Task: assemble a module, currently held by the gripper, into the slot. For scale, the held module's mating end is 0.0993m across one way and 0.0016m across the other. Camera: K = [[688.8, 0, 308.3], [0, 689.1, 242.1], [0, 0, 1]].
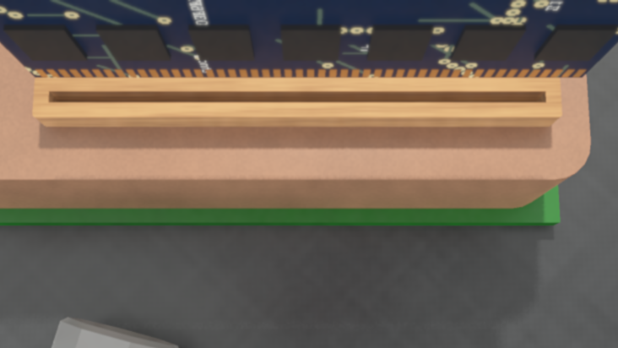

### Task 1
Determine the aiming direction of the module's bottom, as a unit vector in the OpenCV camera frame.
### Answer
[0.00, 0.15, 0.99]
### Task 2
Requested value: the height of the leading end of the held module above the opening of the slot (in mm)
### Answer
13.2 mm
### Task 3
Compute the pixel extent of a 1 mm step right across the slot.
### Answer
5.0
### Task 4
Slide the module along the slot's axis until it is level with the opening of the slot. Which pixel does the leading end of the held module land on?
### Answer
[308, 99]
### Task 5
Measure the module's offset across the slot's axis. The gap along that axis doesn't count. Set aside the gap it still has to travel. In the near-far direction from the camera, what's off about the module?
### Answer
It's too near the camera.
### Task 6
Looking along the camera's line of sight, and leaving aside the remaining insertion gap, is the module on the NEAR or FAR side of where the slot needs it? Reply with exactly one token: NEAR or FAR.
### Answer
NEAR
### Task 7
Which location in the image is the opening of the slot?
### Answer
[297, 96]
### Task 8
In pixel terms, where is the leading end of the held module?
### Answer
[308, 74]
